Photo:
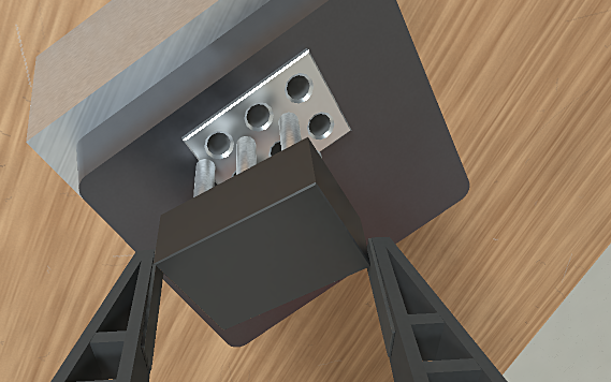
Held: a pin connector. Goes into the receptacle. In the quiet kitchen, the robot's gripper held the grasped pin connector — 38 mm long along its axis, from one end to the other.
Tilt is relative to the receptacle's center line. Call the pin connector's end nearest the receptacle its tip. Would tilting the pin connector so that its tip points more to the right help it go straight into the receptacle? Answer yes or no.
no
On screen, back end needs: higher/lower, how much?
Higher, 8.9°
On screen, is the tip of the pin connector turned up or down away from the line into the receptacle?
up
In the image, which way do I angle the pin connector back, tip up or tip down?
Tip down
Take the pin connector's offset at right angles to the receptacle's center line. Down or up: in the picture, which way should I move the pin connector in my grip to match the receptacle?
up
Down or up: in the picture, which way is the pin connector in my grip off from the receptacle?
down
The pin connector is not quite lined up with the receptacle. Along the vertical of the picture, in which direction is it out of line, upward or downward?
Downward
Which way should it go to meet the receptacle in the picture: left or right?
Right
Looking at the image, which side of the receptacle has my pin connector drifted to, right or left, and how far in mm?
Left, 4 mm
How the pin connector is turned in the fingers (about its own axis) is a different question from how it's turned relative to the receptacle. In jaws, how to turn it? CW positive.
+28.9°
